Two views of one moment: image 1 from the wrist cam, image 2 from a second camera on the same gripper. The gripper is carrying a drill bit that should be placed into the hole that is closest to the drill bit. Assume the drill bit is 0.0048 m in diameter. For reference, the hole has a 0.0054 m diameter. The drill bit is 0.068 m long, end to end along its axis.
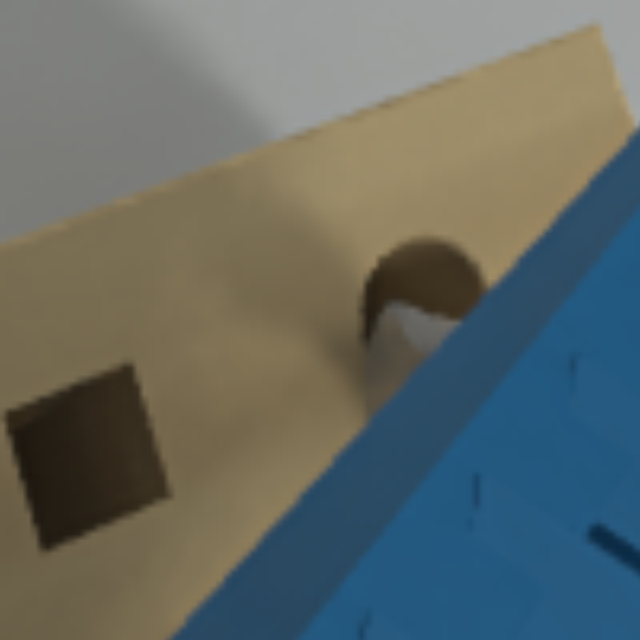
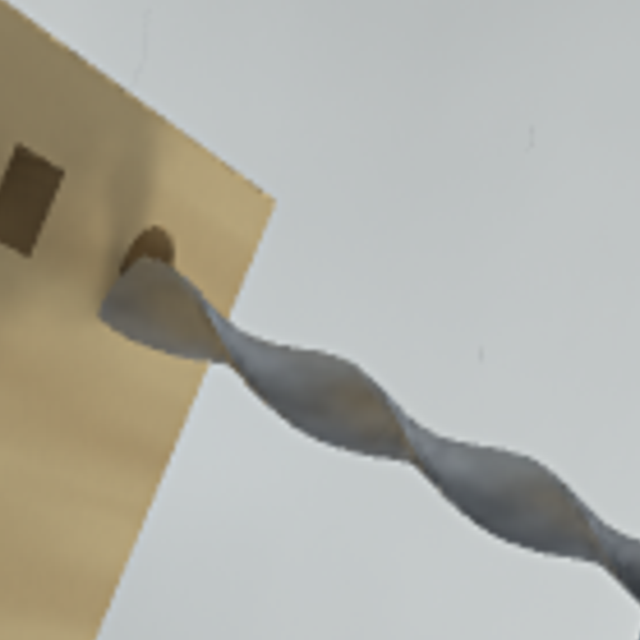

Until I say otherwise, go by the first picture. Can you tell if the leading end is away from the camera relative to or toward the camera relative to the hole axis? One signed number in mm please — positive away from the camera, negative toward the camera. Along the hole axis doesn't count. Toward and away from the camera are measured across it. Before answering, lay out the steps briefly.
The first picture: leading end at x=389, y=371, hole at x=426, y=310
The second picture: leading end at x=122, y=288, hole at x=146, y=271
Let g be the gap along the axis, d the offset away from the first picture's camera, and s the offset downward in the first picture
s ≈ 1.4 mm
In the first picture it looks -2.1 mm out along the axis: 0.43 g + 0.9 d - 0.01 s = -2.1
In the second picture it looks -0.9 mm out along the axis: 0.87 g + 0.49 d = -0.9
Solving: g = 0.4 mm, d = -2.5 mm
Answer: -2.5

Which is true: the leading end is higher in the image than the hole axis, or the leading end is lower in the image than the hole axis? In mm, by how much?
1.4 mm lower

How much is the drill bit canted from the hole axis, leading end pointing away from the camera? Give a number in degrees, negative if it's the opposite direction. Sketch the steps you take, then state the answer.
Leading end at x=389, y=371
10 mm back along its center line: x=526, y=336
If it were straight, that would be at x=499, y=315
The difference has a component of 18.7 px away from the camera
At about 25.88 px/mm, that's 18.7 / 25.88 = 0.7 mm
Its rear end leans asin(0.7 / 10) = 4° that way, so its leading end points toward the camera
Answer: -4

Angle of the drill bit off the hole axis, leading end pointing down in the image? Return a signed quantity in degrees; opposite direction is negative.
-6
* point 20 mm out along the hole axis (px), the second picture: x=450, y=391
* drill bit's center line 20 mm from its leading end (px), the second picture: x=424, y=449
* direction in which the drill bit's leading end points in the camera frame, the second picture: [-0.88, -0.47, 0.11]
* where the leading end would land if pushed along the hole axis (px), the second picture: x=117, y=285
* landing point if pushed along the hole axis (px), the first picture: x=385, y=373

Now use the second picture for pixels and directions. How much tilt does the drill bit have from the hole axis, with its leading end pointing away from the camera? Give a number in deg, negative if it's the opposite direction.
-4

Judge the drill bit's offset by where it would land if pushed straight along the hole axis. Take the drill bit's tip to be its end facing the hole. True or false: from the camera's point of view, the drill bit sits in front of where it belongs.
True

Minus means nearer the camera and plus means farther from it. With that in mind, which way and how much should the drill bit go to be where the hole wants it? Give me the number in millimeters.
+2.5 mm
